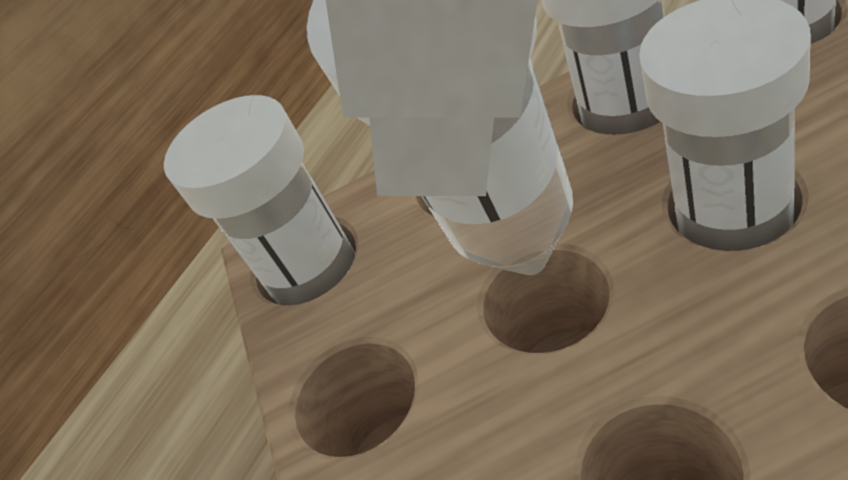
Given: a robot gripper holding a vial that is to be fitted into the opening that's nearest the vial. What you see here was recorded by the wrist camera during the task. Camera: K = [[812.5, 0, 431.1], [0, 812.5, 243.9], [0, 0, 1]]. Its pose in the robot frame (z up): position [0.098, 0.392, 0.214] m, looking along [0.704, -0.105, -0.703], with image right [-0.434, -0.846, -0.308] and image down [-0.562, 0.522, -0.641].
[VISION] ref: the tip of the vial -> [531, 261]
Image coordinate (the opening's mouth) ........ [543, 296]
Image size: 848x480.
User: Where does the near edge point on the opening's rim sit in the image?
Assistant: [561, 345]

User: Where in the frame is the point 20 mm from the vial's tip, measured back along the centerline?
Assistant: [512, 219]

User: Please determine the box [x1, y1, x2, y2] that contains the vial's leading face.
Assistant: [517, 248, 546, 275]

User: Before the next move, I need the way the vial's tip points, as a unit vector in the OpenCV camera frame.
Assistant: [0.31, 0.47, 0.82]

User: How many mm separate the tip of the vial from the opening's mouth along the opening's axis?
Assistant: 14.1 mm

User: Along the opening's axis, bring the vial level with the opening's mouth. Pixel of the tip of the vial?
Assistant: [544, 297]

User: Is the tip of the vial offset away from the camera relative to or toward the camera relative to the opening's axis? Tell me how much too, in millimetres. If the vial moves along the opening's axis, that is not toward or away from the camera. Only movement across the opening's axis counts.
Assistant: Toward, 0.5 mm

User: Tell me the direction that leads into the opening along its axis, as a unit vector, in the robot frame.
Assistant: [0.00, 0.00, -1.00]

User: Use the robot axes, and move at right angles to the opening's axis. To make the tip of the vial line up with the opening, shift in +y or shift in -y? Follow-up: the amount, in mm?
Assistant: -y, 0.2 mm

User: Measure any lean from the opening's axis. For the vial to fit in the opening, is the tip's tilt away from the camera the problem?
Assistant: Yes

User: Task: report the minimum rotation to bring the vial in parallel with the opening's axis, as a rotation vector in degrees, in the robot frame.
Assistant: [6, 10, 0]
